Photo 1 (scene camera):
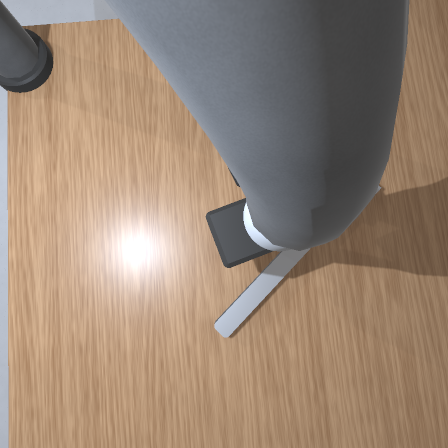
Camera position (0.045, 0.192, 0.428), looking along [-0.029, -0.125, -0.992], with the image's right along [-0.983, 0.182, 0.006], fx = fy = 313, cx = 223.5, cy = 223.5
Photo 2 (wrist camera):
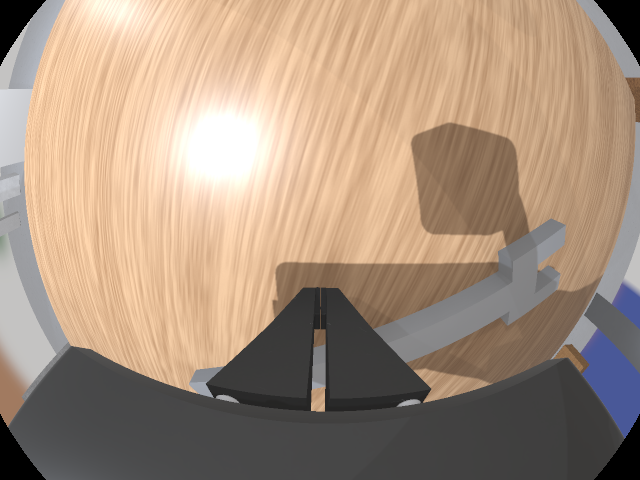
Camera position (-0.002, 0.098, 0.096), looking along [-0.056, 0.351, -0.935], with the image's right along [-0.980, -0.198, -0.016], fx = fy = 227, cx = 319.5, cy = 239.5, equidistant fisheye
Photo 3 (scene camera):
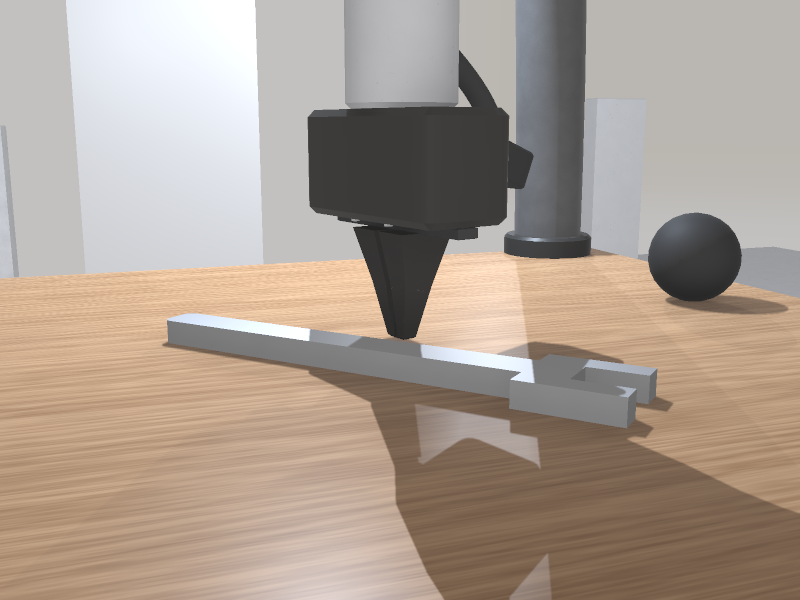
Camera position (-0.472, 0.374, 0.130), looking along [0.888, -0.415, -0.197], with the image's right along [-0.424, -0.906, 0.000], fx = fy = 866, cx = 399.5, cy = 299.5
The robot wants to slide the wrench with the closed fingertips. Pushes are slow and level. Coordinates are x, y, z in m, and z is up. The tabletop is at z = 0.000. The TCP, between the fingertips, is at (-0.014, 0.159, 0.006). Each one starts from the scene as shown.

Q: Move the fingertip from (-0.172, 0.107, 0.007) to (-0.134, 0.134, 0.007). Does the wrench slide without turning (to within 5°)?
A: Yes

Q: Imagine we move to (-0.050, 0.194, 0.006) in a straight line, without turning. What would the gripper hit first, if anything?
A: The wrench

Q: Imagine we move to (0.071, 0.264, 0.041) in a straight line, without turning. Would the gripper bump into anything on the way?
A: No

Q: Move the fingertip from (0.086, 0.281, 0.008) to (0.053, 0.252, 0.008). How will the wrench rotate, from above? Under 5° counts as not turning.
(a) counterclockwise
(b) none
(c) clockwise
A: b

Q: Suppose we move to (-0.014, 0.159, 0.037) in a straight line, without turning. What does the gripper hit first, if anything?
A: Nothing

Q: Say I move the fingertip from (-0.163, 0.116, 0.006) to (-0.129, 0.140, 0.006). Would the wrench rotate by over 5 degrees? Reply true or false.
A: false

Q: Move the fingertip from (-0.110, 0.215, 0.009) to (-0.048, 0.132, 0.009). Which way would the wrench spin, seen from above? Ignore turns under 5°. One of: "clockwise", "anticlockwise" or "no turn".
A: anticlockwise

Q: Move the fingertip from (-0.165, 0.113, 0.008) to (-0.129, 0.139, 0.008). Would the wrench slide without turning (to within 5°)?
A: Yes

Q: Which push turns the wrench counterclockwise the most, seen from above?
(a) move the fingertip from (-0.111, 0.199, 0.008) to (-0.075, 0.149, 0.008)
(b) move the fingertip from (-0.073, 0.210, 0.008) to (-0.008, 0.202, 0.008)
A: (a)
